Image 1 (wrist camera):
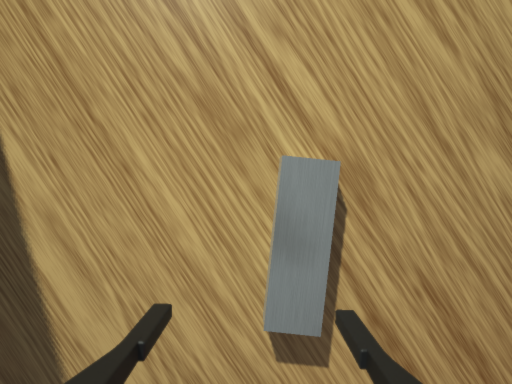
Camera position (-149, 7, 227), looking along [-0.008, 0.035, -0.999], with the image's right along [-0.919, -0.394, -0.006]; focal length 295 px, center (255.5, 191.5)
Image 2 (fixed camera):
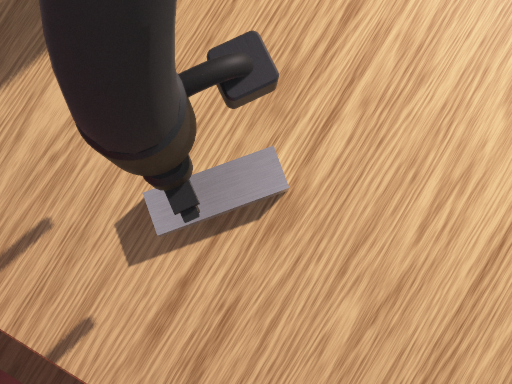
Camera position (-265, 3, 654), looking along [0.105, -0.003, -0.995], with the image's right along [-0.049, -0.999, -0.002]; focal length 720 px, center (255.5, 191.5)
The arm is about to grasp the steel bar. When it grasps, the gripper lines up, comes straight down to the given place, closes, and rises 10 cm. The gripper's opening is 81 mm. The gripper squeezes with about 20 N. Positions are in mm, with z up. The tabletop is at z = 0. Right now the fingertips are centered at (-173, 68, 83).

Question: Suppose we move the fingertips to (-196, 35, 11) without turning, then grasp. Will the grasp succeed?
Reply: Yes.
